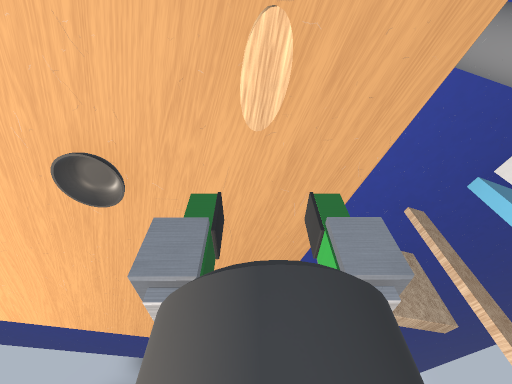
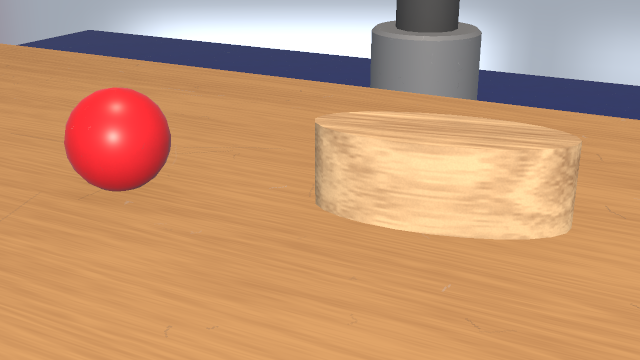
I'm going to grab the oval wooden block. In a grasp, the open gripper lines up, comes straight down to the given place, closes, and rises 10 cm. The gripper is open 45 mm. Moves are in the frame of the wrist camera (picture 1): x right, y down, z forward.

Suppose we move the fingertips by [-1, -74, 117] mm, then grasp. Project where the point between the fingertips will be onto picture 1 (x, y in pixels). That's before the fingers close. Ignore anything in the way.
[259, 127]

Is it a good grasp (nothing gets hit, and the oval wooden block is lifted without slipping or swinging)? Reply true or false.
false

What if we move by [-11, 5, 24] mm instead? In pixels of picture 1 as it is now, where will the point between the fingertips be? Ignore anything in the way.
[246, 211]

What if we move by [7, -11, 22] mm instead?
[274, 187]

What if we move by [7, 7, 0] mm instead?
[277, 219]
